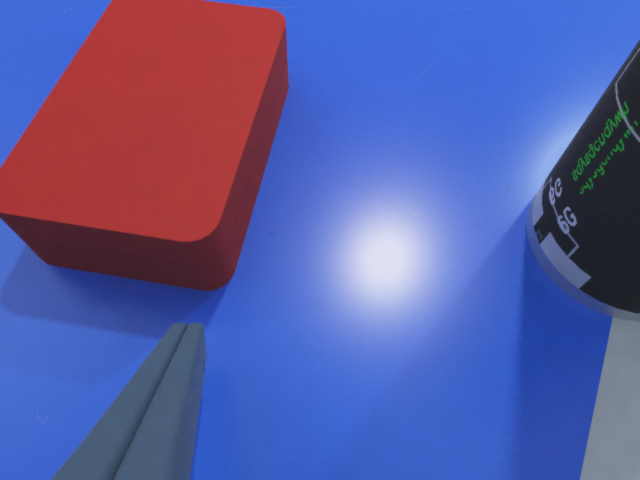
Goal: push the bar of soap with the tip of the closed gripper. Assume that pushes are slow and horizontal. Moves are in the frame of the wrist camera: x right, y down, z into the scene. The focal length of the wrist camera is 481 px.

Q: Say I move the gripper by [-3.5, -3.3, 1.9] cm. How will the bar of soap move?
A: It slides, and turns clockwise by about 15° (seen from above).

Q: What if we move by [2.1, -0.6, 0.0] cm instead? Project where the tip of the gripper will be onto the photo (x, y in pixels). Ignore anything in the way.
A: [278, 311]
